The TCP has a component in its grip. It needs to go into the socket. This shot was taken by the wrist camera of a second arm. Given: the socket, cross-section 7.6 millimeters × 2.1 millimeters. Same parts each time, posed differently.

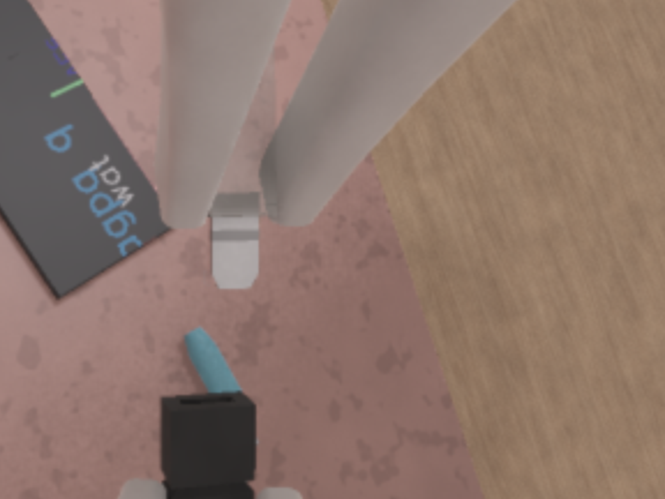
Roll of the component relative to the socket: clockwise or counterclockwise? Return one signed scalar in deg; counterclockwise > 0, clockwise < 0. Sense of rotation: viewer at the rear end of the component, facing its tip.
-1
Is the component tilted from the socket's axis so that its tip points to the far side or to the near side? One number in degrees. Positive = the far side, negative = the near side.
0
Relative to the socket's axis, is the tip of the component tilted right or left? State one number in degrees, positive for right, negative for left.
0
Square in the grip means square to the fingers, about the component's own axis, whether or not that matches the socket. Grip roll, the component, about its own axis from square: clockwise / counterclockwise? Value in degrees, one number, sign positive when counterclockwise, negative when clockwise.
0
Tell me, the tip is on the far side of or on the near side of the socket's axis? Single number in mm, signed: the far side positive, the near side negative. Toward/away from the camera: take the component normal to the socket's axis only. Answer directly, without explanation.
0

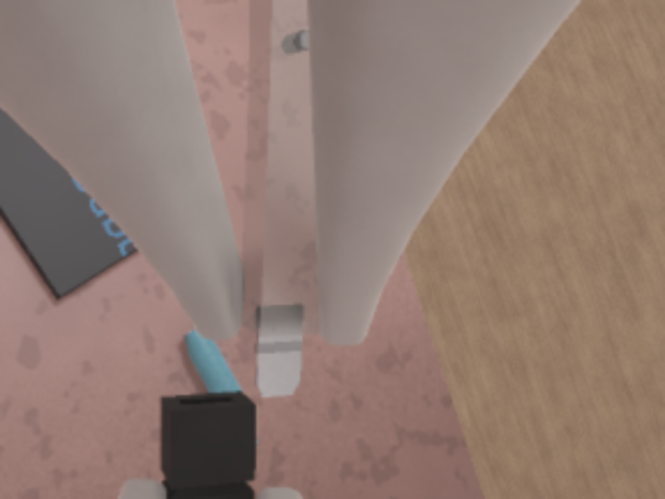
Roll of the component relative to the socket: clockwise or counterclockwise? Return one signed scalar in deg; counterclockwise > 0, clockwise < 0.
2
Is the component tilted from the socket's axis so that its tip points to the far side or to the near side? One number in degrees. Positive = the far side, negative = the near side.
3
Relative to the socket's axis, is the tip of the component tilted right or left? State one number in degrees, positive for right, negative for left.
-1
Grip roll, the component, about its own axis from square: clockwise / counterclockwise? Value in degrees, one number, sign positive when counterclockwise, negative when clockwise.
28
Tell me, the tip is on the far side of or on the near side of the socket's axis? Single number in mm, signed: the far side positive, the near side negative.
3

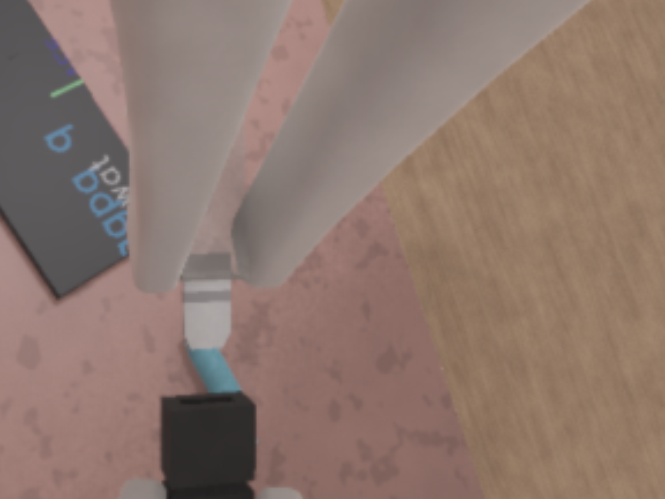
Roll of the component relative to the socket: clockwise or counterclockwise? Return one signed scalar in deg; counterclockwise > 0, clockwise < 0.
0
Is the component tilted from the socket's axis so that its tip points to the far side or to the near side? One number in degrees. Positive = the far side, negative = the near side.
0
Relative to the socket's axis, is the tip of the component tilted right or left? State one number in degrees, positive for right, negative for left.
0
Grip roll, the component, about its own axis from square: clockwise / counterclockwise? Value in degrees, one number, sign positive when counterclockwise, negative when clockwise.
0
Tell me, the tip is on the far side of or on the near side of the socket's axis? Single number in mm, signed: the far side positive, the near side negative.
0

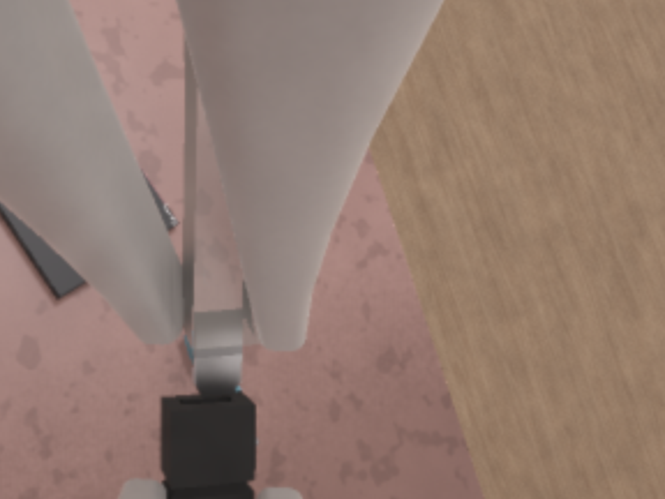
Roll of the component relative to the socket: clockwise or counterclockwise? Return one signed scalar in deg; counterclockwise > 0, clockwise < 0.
-3
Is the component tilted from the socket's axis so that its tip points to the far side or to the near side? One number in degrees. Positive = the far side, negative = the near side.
16
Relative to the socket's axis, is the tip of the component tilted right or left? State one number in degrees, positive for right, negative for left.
-1
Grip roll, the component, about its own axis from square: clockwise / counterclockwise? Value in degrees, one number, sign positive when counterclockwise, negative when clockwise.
23
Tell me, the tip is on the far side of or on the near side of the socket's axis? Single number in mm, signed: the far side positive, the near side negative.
2

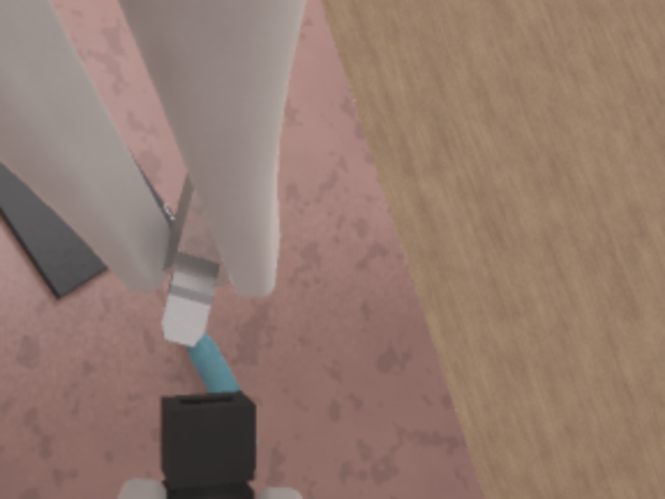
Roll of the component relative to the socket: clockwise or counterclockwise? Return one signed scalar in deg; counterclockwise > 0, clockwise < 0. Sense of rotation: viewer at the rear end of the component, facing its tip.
0
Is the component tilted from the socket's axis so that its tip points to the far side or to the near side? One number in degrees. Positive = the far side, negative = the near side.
-17
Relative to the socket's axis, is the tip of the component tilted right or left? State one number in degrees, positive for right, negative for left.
-14
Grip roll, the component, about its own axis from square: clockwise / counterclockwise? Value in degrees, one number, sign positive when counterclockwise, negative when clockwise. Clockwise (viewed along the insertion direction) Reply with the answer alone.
32
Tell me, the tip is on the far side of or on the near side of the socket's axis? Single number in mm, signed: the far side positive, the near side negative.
6

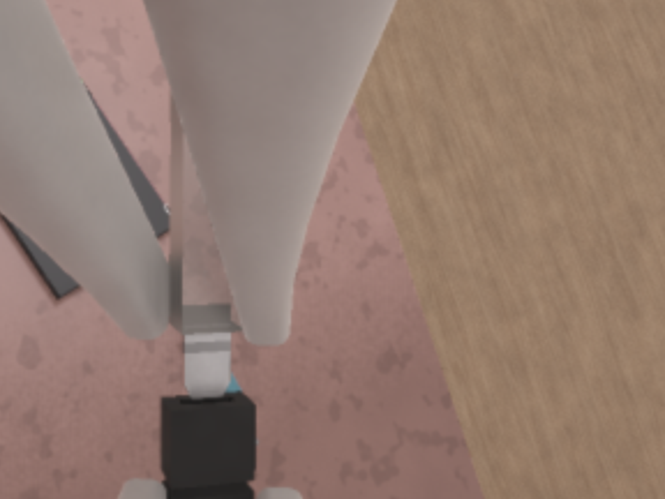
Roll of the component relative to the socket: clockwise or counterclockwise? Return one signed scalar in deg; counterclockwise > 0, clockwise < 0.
0
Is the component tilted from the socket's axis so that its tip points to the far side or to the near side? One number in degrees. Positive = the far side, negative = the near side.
0
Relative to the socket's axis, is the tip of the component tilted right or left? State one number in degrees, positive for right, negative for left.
0
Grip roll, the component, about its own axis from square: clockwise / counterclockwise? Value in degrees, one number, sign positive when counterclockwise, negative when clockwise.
27
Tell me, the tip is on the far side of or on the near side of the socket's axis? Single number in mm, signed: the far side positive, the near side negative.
0

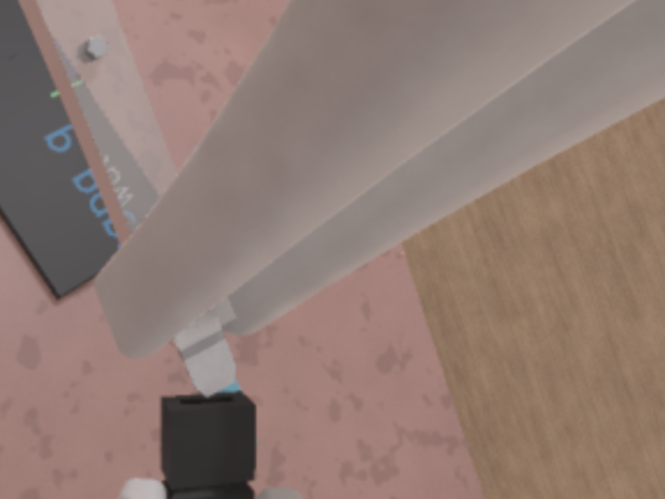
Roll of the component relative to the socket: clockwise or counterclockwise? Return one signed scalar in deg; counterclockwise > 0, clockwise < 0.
7
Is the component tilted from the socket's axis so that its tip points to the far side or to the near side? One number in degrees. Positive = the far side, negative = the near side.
11
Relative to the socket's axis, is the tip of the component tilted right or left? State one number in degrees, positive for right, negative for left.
20
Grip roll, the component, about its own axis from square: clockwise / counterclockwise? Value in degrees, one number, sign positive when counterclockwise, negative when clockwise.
-22
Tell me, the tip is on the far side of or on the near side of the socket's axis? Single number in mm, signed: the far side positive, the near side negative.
0

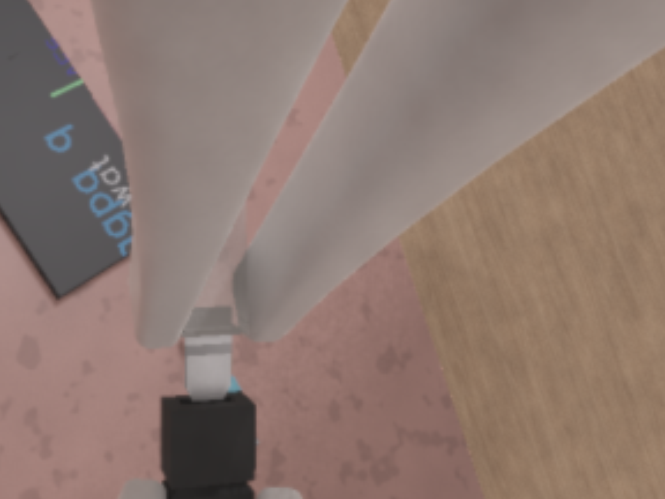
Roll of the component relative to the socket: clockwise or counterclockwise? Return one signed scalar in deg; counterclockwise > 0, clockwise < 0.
0
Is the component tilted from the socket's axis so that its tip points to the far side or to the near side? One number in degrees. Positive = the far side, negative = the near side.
0
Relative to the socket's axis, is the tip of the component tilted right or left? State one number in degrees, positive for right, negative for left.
0
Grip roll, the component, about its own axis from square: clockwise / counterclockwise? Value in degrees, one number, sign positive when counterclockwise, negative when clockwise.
0
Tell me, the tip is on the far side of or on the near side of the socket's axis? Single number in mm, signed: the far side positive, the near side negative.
0
